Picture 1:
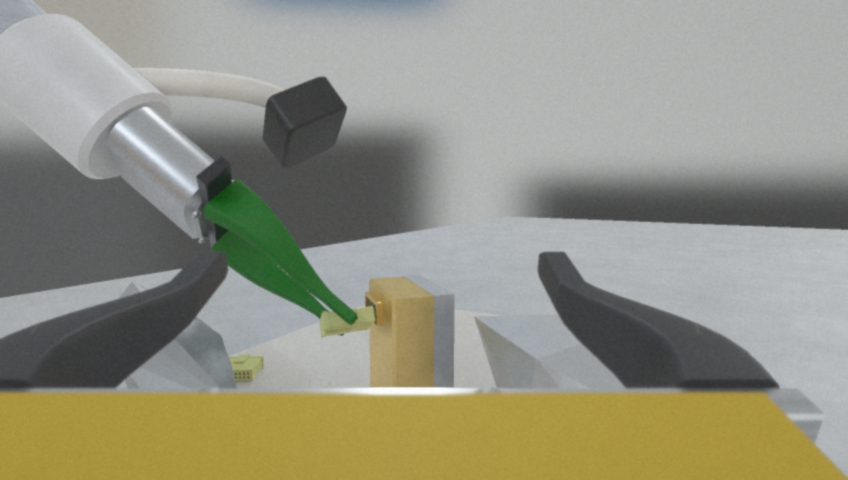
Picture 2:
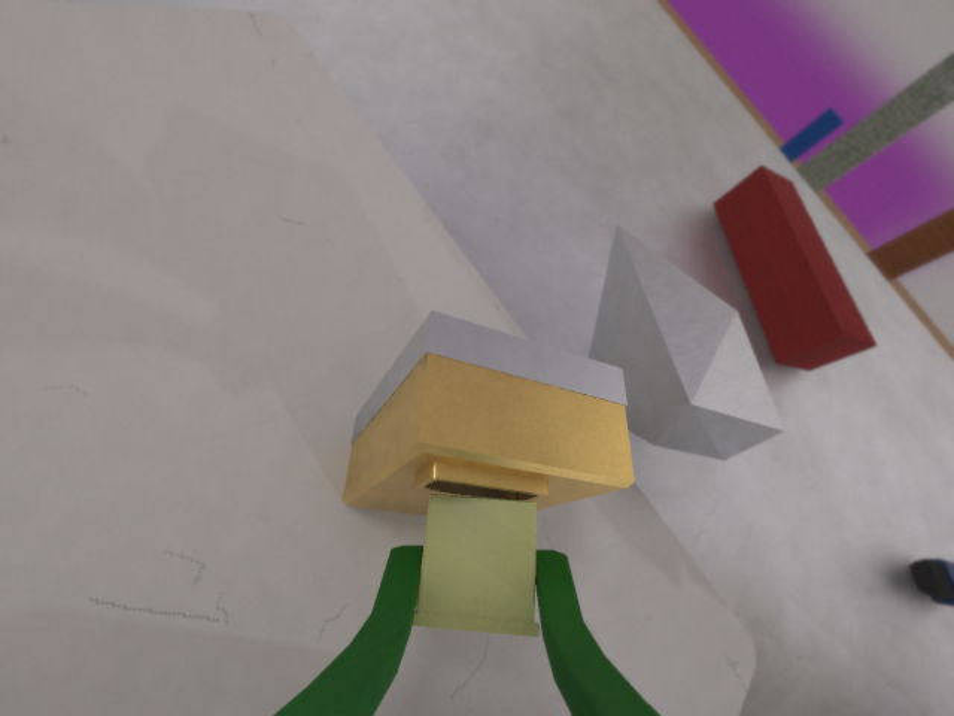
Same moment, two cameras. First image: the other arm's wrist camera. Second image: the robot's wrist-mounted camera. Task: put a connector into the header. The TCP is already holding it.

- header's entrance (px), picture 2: [481, 491]
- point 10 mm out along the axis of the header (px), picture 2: [479, 542]

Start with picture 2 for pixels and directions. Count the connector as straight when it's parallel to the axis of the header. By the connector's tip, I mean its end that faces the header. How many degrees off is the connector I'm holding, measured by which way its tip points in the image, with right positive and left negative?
2°

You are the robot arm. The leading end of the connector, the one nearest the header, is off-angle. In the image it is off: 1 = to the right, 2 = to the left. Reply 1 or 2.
1

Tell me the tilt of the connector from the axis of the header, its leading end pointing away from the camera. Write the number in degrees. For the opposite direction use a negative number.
-3

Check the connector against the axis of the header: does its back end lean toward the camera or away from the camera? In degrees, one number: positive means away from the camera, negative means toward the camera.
3

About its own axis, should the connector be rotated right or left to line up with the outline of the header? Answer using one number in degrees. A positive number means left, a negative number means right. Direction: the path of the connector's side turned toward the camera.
-27
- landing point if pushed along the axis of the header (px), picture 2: [483, 496]
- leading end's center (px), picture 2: [483, 500]
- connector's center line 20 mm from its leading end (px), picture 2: [475, 603]
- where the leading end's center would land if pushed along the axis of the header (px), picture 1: [371, 318]
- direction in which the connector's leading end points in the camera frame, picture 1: [0.96, -0.09, 0.28]
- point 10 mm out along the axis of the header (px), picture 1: [351, 309]
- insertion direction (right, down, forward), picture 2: [0.04, -0.88, 0.48]
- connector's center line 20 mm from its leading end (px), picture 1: [330, 323]

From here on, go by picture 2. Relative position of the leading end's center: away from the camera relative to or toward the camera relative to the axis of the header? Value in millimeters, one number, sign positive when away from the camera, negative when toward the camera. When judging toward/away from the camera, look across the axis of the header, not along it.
5.2

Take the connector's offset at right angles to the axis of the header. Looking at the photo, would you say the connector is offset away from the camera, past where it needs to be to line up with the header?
Yes
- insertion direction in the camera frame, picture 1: [0.95, -0.04, 0.30]

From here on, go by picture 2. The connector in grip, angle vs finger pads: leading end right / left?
right
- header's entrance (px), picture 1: [370, 308]
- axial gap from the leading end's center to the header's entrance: 0.7 mm
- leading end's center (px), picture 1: [370, 318]
